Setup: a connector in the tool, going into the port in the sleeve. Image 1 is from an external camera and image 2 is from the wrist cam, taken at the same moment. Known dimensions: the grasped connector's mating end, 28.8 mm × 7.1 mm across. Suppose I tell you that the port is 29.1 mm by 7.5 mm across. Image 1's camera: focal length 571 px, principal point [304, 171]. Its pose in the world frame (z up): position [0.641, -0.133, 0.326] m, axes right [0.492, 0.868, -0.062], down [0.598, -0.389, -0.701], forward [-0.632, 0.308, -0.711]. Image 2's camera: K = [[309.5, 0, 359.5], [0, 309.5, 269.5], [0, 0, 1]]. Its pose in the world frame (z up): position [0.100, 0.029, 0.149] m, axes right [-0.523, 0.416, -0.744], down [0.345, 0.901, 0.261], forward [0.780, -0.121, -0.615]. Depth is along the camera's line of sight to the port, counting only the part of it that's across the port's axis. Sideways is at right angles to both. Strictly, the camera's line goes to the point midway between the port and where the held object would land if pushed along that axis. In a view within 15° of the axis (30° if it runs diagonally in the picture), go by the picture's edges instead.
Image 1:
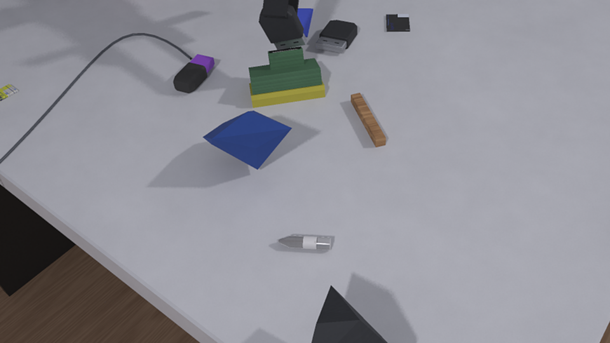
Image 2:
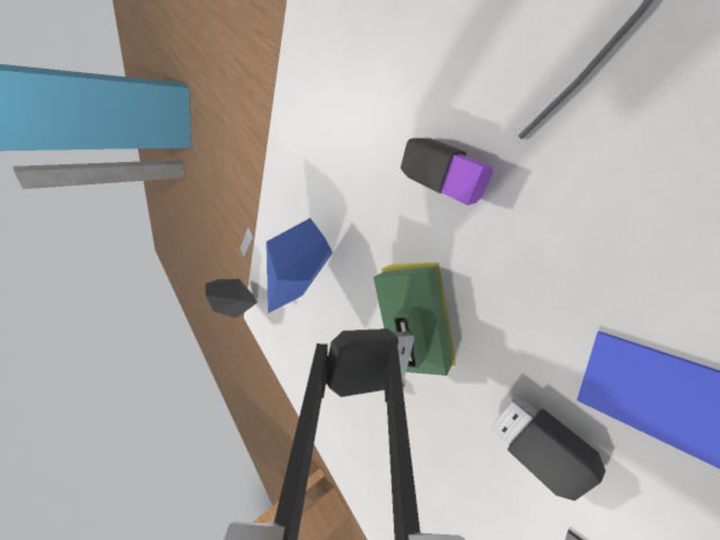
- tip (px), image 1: [291, 44]
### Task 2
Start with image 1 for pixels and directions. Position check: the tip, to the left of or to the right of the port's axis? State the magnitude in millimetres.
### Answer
7 mm right
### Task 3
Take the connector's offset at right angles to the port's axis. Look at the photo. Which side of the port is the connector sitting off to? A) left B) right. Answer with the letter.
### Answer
B
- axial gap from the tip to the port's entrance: 4 mm
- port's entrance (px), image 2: [405, 342]
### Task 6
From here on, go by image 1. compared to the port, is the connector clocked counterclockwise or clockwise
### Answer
clockwise
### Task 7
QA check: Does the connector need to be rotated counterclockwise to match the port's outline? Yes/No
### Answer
Yes
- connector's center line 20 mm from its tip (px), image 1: [283, 29]
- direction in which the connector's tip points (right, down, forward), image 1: [0.34, 0.49, 0.81]
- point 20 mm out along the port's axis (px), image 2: [390, 359]
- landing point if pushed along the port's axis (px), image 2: [407, 353]
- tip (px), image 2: [405, 357]
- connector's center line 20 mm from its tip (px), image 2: [374, 360]
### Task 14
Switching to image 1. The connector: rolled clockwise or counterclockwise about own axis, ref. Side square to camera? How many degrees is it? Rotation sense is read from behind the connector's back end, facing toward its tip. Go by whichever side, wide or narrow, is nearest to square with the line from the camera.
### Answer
25 deg clockwise
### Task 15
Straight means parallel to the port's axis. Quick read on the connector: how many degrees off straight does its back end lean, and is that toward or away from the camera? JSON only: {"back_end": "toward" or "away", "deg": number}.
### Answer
{"back_end": "toward", "deg": 31}
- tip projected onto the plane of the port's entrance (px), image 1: [292, 48]
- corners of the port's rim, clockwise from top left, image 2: [394, 318], [406, 317], [416, 366], [404, 366]
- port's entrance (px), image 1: [285, 49]
